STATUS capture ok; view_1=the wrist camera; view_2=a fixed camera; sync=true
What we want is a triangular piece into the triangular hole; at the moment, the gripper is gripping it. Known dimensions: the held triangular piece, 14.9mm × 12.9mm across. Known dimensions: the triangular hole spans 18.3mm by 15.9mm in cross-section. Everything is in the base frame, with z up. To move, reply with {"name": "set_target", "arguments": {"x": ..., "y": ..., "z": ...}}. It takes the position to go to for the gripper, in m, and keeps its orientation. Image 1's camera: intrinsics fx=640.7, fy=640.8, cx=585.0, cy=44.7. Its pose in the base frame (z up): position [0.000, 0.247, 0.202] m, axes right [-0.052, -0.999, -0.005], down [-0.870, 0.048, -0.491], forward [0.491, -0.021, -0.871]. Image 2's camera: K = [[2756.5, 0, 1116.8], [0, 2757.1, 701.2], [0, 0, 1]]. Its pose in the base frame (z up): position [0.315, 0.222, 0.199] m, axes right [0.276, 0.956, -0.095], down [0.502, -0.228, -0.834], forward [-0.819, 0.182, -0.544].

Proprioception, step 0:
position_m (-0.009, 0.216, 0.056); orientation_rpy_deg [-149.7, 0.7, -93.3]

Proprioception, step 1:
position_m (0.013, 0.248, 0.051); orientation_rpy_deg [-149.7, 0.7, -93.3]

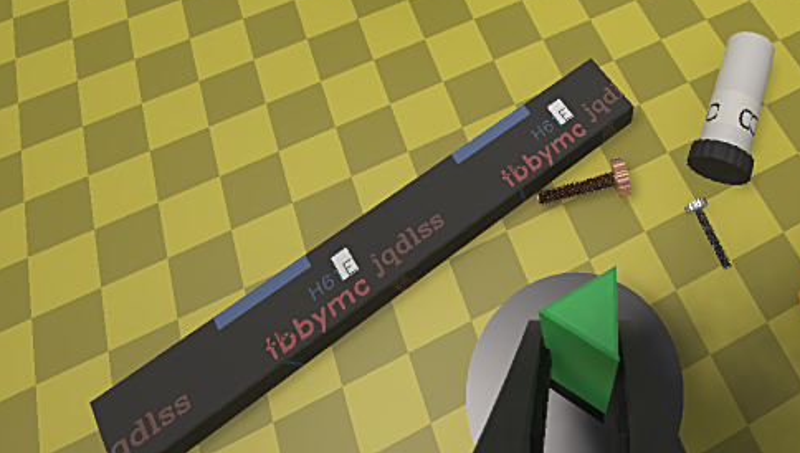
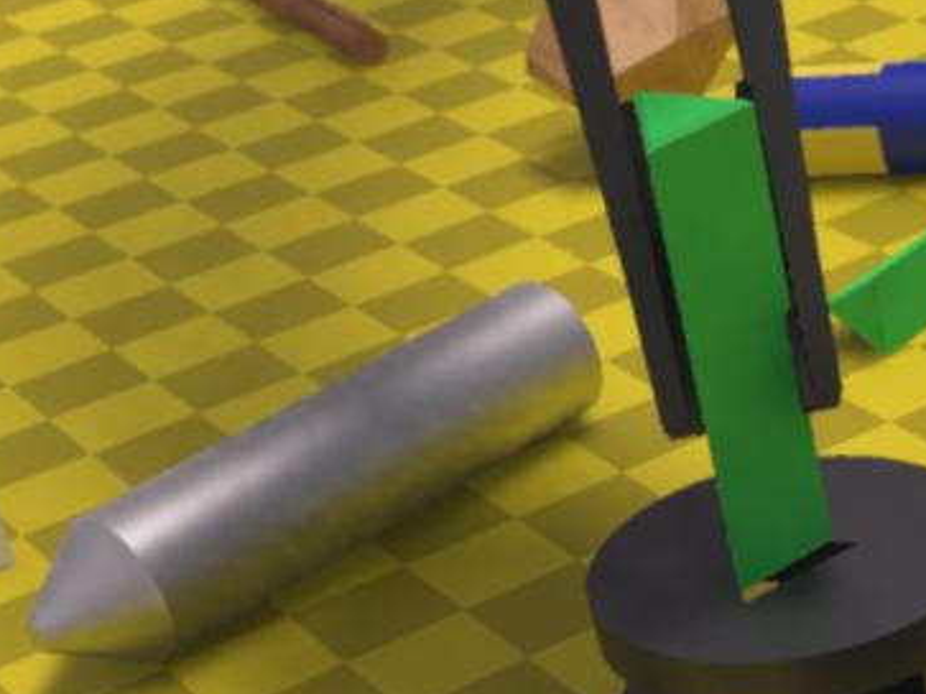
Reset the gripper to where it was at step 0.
{"name": "set_target", "arguments": {"x": -0.009, "y": 0.216, "z": 0.056}}
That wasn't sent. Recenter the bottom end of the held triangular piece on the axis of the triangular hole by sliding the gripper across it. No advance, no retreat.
{"name": "set_target", "arguments": {"x": 0.013, "y": 0.249, "z": 0.051}}
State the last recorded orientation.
[-149.7, 0.7, -93.3]
